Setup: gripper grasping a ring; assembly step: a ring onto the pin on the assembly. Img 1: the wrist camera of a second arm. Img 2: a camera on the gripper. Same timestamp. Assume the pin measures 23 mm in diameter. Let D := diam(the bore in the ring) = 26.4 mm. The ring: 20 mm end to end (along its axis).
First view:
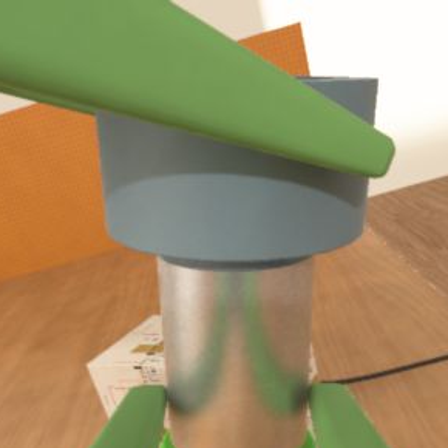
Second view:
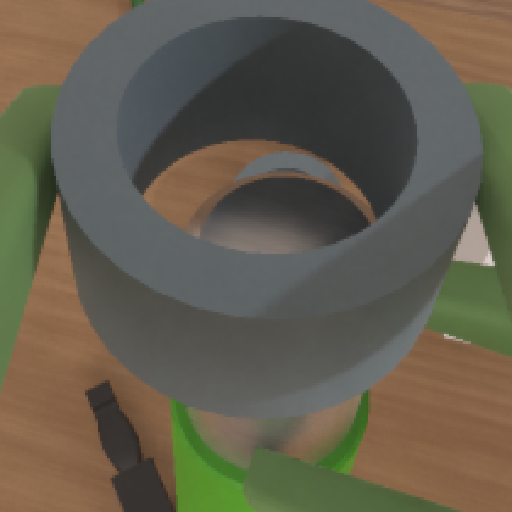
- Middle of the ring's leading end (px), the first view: (234, 225)
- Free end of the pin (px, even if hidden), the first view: (235, 234)
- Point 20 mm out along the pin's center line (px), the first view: (233, 78)
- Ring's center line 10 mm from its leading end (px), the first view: (235, 154)
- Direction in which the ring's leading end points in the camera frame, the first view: [0.01, 0.88, 0.47]
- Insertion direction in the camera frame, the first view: [0.02, 0.89, 0.46]
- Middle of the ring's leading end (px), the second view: (255, 241)
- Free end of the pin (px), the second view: (289, 252)
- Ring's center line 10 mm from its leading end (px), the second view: (261, 185)
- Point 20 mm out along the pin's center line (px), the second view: (305, 135)
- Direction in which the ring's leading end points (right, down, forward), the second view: [-0.03, 0.65, 0.76]
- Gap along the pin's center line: 0.4 mm
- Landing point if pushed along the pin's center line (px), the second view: (255, 243)
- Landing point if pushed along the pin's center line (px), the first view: (234, 228)
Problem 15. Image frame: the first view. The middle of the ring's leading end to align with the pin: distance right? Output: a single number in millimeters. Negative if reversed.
0.1
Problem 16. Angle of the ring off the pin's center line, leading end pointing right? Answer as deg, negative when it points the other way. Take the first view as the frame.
-1
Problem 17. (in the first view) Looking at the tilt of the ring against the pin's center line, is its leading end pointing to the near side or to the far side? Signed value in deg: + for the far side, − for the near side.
0
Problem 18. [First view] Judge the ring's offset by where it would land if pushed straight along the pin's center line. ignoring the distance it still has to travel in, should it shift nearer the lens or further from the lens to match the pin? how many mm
nearer the lens, 3.6 mm
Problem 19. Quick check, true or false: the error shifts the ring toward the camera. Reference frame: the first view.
False
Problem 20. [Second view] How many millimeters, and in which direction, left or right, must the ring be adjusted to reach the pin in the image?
3.5 mm, right
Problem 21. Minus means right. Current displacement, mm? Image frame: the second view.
3.5 mm
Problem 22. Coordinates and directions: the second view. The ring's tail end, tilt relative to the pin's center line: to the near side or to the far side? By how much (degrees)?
1° to the far side
